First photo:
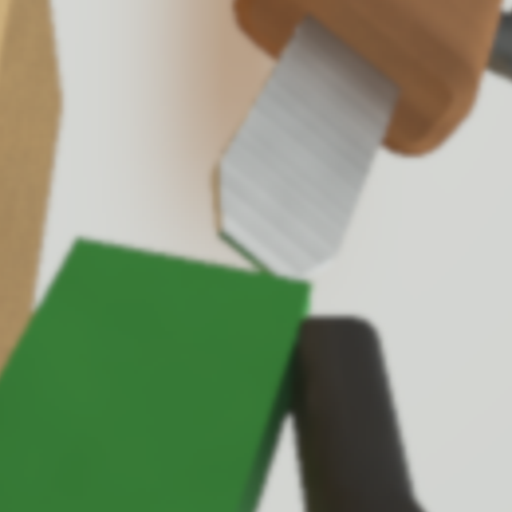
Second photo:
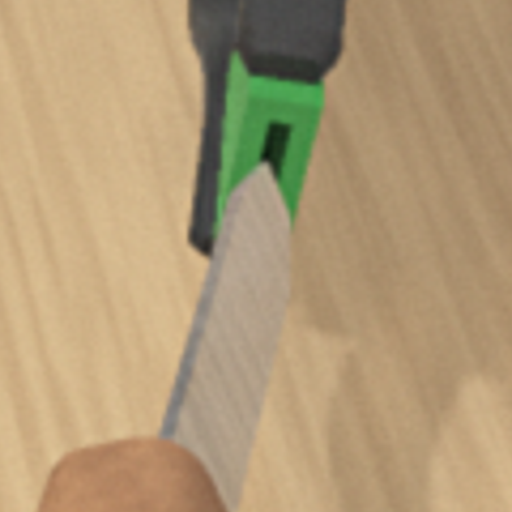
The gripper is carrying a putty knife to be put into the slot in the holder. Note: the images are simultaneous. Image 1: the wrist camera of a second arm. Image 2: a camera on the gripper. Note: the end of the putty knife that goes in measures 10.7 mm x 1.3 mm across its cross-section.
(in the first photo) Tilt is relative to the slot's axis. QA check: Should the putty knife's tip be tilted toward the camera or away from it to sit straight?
The tip should be tilted 7° away from the camera.
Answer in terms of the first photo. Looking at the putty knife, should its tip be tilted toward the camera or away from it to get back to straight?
away
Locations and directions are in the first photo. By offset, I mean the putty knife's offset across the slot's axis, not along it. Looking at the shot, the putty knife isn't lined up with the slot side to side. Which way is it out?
Right
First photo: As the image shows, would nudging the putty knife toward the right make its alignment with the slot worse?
Yes
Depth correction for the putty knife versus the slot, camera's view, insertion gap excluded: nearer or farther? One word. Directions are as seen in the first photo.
farther
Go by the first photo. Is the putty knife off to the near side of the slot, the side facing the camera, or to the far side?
near
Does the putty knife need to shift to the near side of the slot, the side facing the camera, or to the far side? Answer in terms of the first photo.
far
